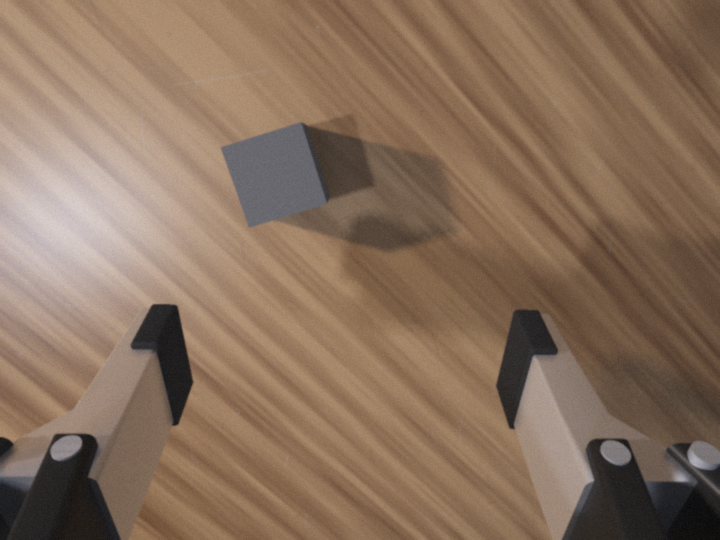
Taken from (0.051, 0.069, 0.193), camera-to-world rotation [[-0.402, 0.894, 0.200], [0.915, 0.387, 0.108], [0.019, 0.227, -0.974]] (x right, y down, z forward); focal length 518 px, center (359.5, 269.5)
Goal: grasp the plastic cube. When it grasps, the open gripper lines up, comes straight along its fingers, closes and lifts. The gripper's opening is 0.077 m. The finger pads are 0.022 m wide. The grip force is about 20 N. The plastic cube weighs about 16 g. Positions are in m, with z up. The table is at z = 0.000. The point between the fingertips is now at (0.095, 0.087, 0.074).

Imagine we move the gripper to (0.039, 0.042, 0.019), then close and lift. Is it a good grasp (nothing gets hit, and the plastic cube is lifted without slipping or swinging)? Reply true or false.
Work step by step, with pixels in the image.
Open fingertips: (161, 75) and (406, 81)
Their height above the table: 0.019 m
Way in: clear.
The fingers overlap it by 0.012 m from their tips.
They only catch its edge, so the first finger pushes it aside.
Answer: false

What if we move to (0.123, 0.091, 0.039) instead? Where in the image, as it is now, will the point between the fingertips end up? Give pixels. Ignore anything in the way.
(322, 387)
